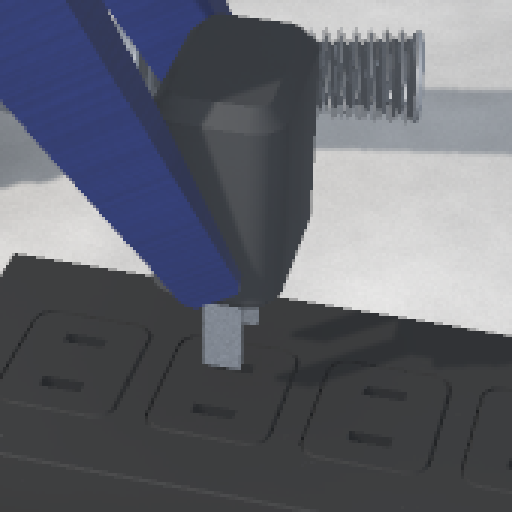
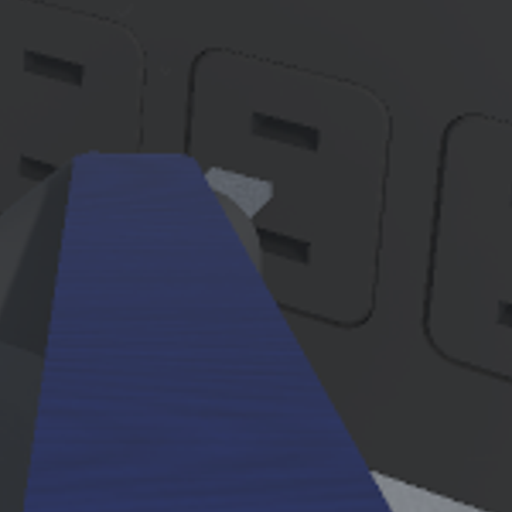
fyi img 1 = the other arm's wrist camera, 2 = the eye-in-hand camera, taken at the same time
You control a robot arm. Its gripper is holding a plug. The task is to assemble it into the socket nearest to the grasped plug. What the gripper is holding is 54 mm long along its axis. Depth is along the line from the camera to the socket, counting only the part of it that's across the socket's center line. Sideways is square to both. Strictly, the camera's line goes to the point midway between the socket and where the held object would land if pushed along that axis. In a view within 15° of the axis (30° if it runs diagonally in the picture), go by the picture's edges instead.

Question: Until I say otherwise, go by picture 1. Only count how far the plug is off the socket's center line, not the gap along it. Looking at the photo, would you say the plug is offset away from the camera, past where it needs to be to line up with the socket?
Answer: Yes
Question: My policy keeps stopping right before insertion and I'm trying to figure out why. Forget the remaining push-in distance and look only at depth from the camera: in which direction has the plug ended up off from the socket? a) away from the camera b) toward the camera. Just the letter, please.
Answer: a
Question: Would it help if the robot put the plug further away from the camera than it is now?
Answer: No
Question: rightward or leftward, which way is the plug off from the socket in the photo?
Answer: rightward
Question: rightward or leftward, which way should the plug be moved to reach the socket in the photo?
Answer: leftward
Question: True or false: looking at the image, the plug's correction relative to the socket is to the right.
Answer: False
